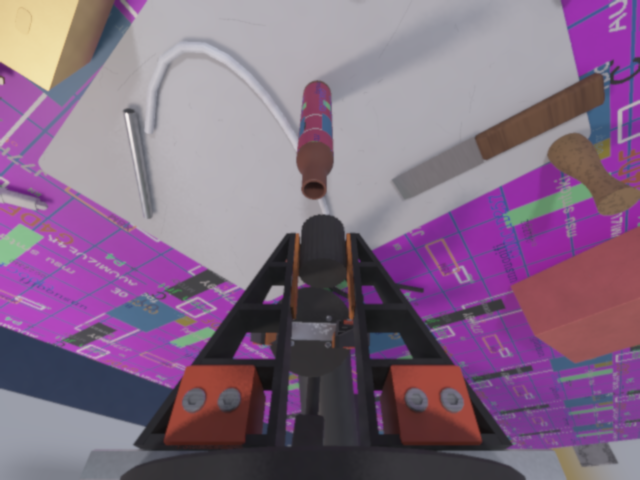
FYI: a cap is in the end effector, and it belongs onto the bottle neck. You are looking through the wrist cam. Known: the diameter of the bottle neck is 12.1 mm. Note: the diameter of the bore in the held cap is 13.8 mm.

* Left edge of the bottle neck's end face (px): (301, 189)
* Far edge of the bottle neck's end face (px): (314, 200)
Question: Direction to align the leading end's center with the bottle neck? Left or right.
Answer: Left
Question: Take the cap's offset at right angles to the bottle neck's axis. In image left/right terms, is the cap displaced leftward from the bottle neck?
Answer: No
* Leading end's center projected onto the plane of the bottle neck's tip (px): (323, 190)
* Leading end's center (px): (322, 230)
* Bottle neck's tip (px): (314, 190)
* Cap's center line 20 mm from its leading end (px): (322, 268)
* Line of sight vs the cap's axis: 44°
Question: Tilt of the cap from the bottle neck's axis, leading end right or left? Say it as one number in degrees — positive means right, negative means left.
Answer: 0
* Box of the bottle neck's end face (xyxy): [301, 179, 326, 200]
